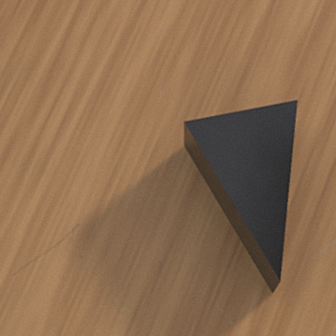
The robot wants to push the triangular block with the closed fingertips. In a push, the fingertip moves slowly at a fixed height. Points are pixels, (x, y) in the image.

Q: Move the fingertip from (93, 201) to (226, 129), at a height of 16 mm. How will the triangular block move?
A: It slides, and turns clockwise by about 25° (seen from above).
